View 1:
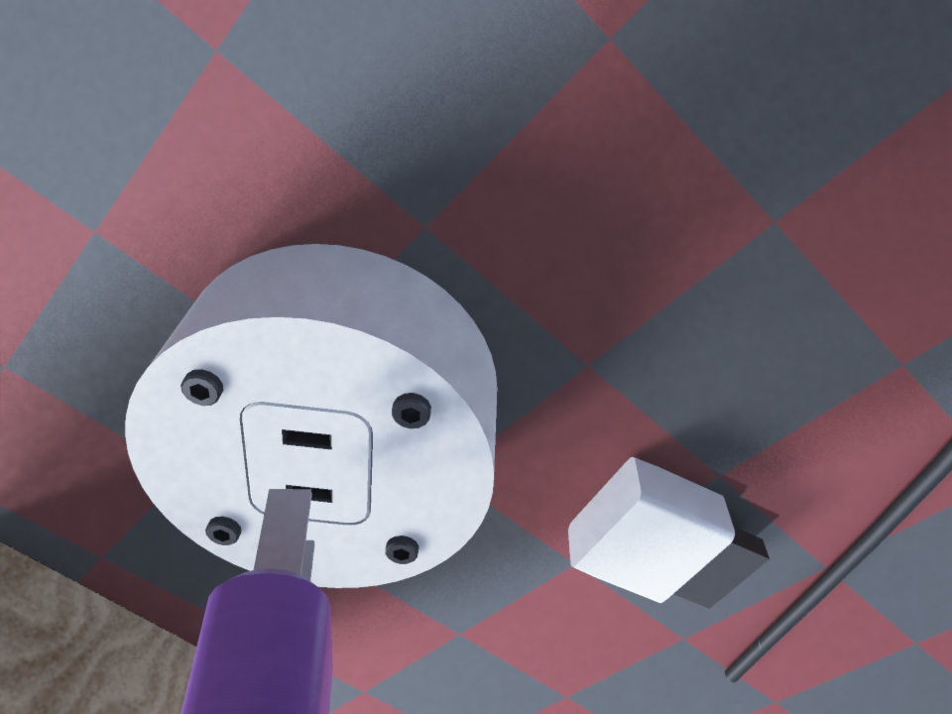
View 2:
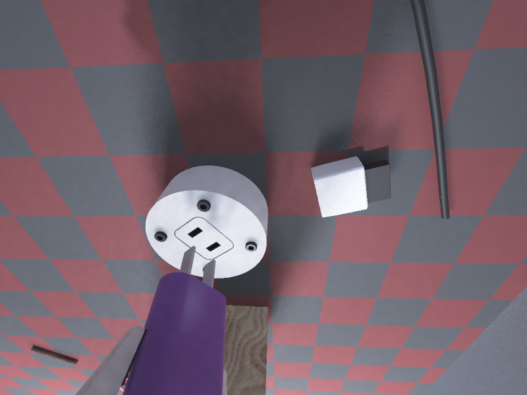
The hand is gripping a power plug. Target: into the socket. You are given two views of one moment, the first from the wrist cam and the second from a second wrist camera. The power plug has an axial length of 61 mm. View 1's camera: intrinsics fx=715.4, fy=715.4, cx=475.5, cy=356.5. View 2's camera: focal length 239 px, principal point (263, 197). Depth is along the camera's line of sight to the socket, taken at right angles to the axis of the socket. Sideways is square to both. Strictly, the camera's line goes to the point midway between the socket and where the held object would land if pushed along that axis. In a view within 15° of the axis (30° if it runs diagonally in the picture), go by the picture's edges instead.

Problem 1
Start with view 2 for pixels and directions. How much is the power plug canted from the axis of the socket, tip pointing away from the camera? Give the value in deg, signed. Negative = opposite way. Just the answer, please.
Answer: 4
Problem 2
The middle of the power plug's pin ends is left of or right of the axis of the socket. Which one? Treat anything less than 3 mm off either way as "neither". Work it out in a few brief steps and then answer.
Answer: Tip at (200, 256), socket at (204, 239)
Gap along the axis ≈ 10.2 mm
Pushed straight in, it lands at (205, 240)
Its miss has a component of 1.5 px right
Scale that way ≈ 1.97 px/mm
Offset = 1.5 / 1.97 = 0.8 mm
Final answer: neither
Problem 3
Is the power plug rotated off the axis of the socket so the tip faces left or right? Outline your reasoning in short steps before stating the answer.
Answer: Tip at (200, 256)
50 mm back along its center line: (179, 377)
If it were straight, that would be at (158, 380)
The difference has a component of 19.8 px right
At about 3.29 px/mm, that's 19.8 / 3.29 = 6.0 mm
Its rear end leans asin(6.0 / 50) = 7° that way, so its tip points left
Final answer: left
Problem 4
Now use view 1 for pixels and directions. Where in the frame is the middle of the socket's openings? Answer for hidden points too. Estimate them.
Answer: (308, 467)
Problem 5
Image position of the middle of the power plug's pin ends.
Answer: (293, 516)
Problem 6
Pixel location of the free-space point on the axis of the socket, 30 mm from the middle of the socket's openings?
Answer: (255, 623)
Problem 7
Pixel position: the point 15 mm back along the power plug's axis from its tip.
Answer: (280, 602)
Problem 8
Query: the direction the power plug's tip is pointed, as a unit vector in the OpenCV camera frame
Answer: [-0.07, -0.64, 0.77]
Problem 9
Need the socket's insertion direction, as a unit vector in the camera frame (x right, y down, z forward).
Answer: [0.05, -0.58, 0.82]
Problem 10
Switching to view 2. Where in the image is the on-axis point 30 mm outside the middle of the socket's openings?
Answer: (186, 291)
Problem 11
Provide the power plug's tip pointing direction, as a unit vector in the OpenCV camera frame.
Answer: [-0.09, -0.55, 0.83]
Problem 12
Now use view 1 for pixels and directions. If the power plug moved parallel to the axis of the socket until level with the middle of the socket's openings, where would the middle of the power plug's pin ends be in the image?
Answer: (308, 471)
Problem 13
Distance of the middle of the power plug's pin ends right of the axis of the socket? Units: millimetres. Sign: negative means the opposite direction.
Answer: 0.2
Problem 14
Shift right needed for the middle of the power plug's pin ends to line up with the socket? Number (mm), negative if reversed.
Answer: -0.2
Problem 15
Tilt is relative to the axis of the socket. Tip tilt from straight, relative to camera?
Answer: 2° toward the camera.
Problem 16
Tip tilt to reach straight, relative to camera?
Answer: 2° away from the camera.
